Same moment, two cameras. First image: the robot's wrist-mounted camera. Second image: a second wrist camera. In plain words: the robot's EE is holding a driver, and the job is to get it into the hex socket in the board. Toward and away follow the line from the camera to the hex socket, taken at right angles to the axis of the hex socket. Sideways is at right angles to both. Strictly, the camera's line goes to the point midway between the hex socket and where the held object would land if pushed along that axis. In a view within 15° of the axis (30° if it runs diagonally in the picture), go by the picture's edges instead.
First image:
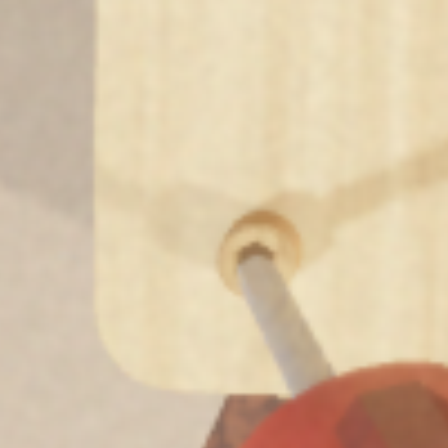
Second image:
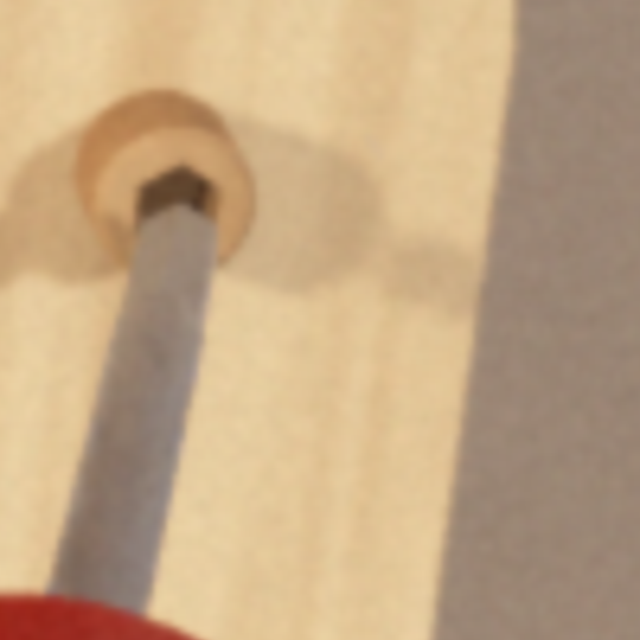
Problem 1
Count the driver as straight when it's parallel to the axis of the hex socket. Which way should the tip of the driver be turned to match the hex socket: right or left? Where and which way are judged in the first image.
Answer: Right

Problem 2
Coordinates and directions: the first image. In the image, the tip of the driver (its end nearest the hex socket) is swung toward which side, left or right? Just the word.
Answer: left

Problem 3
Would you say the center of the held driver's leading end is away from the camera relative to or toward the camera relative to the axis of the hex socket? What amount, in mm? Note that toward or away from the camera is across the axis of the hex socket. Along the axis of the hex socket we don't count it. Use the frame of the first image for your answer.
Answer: toward, 0.3 mm

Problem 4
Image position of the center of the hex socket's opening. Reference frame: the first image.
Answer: [255, 263]

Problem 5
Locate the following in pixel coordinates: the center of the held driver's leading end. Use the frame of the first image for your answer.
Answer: [256, 273]

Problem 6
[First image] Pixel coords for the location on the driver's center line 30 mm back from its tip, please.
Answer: [318, 394]

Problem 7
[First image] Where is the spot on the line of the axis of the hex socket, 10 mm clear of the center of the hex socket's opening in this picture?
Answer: [237, 296]

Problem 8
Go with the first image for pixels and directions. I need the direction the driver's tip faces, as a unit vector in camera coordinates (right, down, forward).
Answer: [-0.27, -0.21, 0.94]

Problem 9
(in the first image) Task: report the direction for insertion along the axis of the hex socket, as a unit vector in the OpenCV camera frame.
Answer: [-0.02, -0.20, 0.98]

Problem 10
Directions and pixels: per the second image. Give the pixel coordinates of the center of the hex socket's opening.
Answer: [177, 209]

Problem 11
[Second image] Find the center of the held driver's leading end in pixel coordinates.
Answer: [180, 242]

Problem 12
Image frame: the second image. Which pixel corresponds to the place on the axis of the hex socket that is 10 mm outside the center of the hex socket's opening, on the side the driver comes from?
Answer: [228, 306]

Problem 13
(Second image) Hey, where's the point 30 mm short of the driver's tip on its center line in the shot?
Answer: [107, 557]

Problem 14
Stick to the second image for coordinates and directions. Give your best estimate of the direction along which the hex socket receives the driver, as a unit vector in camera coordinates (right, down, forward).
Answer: [-0.02, -0.42, 0.91]

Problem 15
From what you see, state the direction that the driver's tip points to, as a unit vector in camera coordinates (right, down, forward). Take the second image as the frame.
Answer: [0.22, -0.39, 0.89]

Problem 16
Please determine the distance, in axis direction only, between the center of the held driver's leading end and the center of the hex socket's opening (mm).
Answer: 3.4 mm

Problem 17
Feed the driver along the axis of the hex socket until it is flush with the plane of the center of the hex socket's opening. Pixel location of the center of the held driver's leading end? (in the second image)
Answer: [163, 209]

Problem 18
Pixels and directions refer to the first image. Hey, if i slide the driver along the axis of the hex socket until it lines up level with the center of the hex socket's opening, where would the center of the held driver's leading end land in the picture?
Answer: [262, 262]
